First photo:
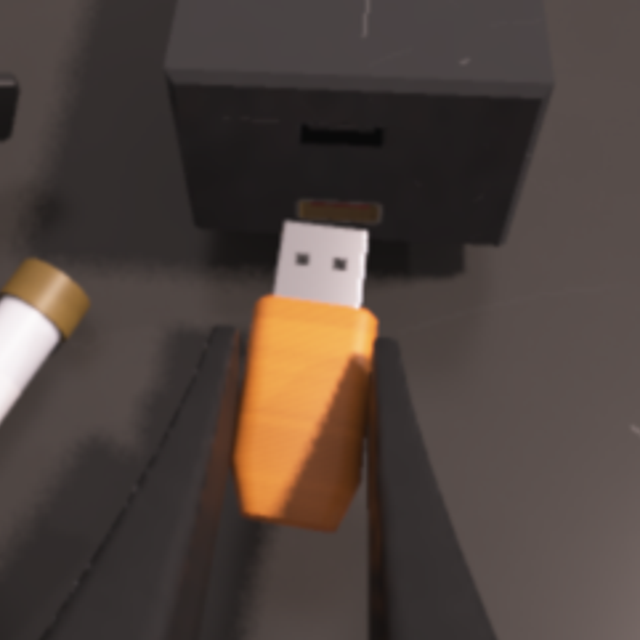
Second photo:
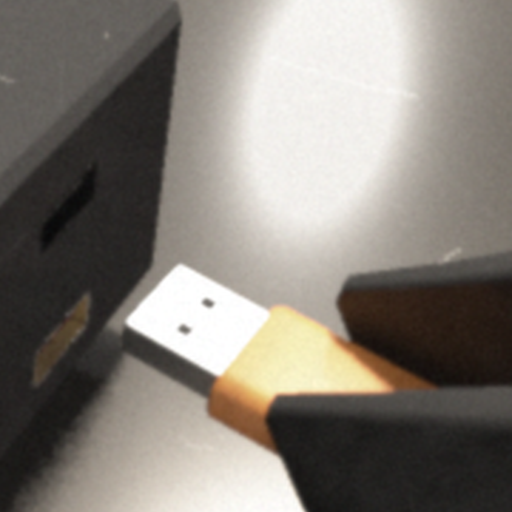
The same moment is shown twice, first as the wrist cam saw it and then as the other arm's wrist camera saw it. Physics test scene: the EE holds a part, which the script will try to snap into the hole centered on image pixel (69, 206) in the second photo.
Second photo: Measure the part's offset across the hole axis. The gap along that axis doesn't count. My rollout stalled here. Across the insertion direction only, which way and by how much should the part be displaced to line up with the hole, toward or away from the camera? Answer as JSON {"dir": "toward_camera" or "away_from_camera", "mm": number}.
{"dir": "toward_camera", "mm": 4}
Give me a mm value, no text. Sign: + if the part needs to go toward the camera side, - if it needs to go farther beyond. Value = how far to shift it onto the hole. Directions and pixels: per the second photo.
4
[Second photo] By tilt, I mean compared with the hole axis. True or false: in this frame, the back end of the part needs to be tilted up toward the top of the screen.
True
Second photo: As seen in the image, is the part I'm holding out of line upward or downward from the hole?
downward
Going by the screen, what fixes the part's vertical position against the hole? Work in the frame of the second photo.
Bring it higher
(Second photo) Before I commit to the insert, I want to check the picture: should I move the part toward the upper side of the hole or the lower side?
Move it toward the upper side in the picture.
